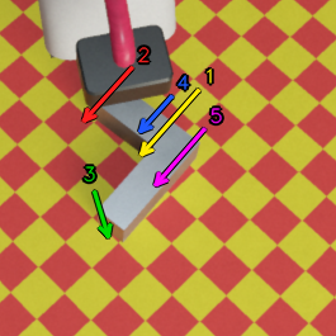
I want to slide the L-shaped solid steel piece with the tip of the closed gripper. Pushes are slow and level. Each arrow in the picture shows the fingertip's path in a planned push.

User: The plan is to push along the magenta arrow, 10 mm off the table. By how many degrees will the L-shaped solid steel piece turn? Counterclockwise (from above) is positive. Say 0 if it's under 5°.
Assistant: -34
